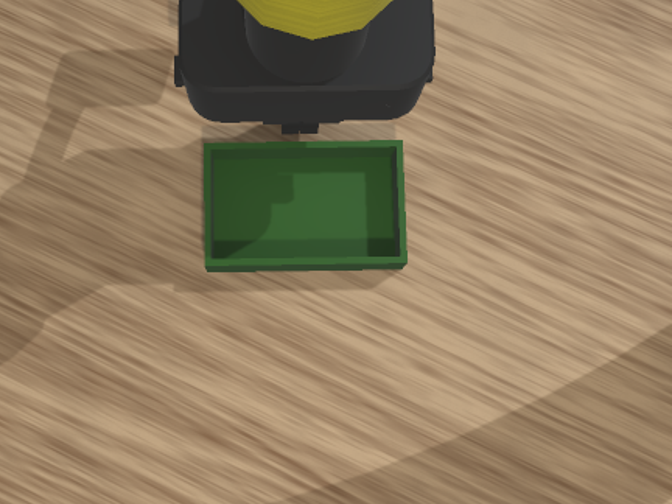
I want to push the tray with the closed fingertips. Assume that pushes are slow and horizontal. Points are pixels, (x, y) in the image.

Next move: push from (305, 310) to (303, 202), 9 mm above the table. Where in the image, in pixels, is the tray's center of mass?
(303, 208)

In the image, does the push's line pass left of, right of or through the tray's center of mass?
Through it

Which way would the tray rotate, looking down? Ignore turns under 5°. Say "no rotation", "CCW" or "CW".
no rotation
